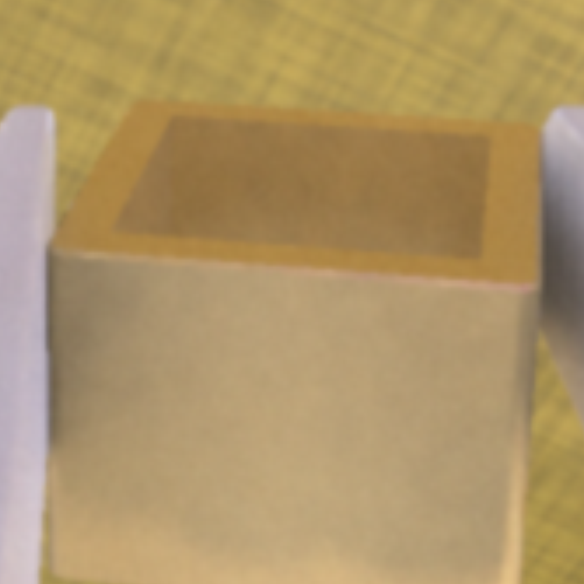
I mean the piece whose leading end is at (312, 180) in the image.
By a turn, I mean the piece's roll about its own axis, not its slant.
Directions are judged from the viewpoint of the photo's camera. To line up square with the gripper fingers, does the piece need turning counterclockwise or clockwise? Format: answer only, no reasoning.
counterclockwise

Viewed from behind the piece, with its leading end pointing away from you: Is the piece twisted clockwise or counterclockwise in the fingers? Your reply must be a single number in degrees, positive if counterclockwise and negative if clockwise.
+11

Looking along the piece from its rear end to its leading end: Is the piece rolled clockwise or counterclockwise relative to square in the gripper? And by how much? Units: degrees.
counterclockwise, 11°
